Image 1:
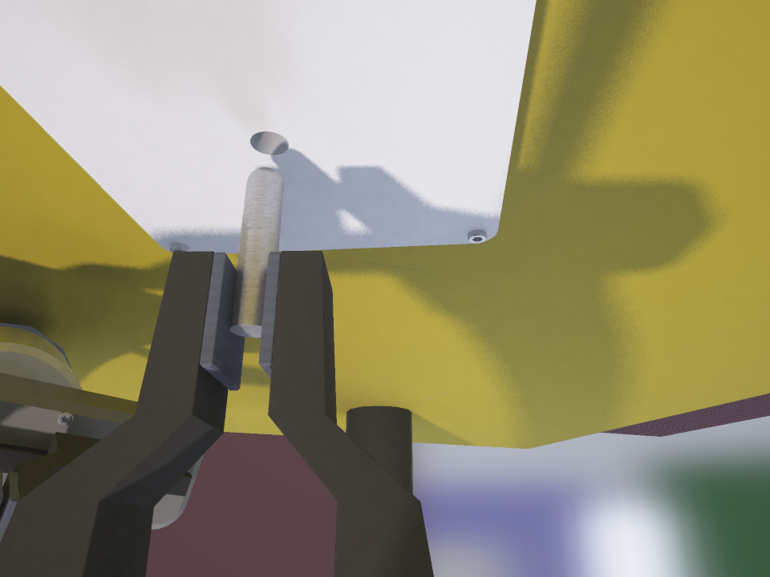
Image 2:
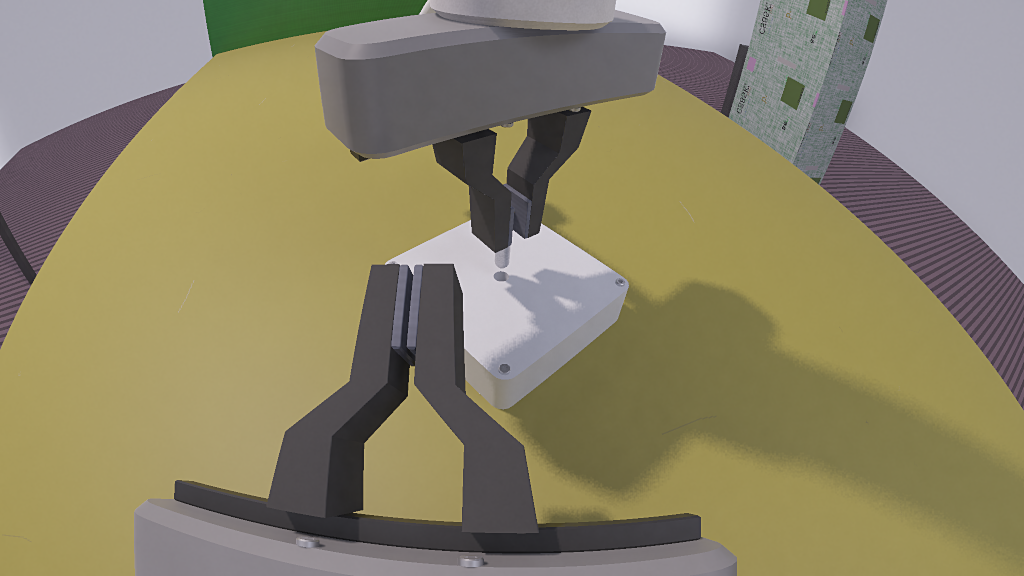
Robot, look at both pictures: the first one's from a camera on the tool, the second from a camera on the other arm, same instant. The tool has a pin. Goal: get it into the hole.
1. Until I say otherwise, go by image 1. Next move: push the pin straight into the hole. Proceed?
Yes. It's lined up and straight, so push it straight in.
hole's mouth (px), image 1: (269, 143)
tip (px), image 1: (266, 170)
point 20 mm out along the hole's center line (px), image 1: (261, 226)
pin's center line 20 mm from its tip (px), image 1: (258, 257)
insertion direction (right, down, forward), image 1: [0.00, -0.92, 0.39]
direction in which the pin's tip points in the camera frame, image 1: [0.00, -0.92, 0.39]
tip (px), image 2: (501, 266)
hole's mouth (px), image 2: (501, 276)
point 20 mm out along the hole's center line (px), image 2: (503, 246)
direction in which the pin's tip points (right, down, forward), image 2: [-0.06, 0.71, 0.70]
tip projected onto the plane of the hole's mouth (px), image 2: (501, 276)
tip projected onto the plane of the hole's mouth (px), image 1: (269, 143)
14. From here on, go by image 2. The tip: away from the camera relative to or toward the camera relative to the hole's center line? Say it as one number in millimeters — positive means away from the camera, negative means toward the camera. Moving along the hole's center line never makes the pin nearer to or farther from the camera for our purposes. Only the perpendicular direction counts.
0
